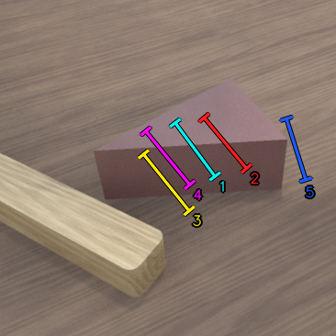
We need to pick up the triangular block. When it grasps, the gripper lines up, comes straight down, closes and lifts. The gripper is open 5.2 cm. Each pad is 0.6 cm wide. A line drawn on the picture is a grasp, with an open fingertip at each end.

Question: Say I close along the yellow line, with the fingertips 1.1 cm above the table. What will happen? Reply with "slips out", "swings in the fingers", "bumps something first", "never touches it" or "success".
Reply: success
